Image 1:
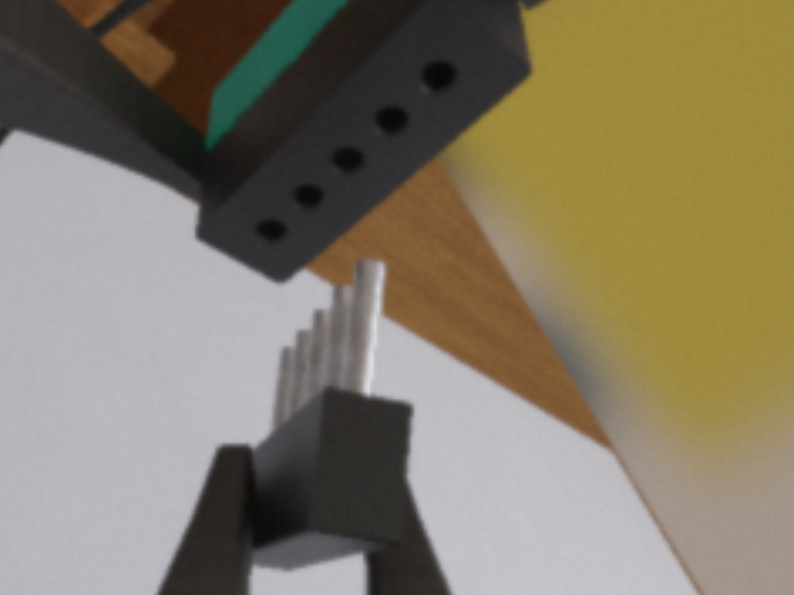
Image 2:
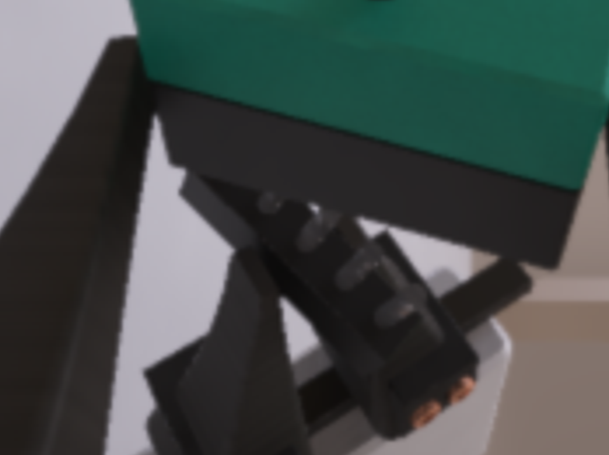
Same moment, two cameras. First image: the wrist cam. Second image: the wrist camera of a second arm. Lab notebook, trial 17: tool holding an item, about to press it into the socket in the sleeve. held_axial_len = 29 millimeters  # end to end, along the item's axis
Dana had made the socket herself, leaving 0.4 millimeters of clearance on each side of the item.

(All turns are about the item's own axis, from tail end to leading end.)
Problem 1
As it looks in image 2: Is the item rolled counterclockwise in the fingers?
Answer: yes

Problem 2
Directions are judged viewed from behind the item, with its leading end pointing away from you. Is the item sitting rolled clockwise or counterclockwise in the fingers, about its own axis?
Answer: clockwise
